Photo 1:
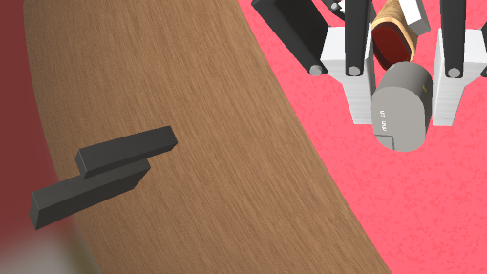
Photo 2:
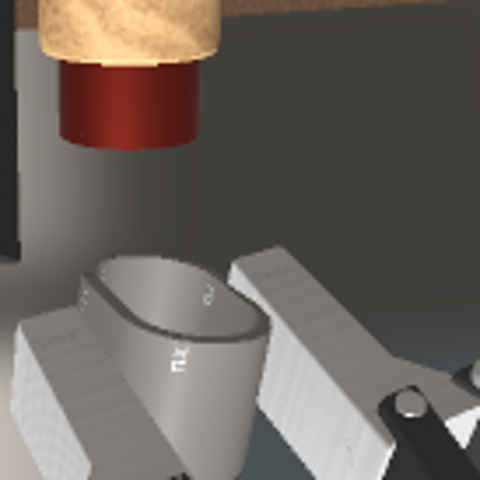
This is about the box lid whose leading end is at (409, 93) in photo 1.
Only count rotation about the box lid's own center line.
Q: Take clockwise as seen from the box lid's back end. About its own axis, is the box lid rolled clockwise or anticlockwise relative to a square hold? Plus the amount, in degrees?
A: 5 degrees anticlockwise
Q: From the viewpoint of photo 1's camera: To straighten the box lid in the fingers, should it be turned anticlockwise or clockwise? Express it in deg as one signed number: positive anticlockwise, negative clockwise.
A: -5
